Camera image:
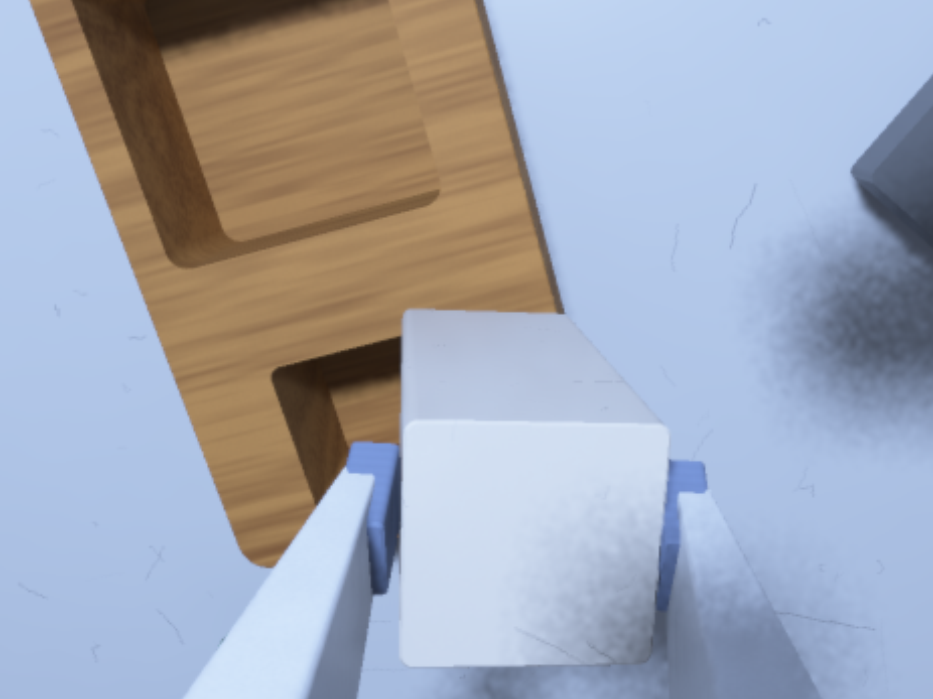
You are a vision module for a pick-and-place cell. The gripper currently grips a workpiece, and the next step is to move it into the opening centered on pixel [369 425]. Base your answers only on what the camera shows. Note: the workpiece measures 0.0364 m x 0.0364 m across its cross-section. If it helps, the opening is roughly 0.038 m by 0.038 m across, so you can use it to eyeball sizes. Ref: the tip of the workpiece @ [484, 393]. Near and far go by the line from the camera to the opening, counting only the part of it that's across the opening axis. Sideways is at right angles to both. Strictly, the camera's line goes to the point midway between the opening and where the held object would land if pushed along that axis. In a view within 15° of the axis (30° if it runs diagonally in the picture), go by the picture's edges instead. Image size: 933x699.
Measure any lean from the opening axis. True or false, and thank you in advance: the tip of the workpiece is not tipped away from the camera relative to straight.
False

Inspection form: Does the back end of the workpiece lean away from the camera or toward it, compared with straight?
The back end leans 5° toward the camera.

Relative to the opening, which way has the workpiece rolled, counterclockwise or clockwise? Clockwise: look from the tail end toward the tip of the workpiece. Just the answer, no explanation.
clockwise

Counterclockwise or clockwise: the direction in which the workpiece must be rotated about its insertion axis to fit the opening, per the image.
counterclockwise

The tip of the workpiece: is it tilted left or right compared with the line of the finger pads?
left

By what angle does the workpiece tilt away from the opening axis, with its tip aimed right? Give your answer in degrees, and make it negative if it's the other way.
-6

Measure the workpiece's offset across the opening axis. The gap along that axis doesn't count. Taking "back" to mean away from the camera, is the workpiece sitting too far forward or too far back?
too far forward

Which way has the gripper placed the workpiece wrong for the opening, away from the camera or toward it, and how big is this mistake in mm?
Toward the camera, 22.0 mm.
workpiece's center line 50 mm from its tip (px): [506, 463]
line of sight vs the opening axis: 21°
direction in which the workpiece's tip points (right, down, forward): [-0.13, -0.26, 0.96]
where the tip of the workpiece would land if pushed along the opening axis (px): [488, 375]
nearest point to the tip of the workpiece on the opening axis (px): [358, 445]
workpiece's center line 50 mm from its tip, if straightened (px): [467, 475]
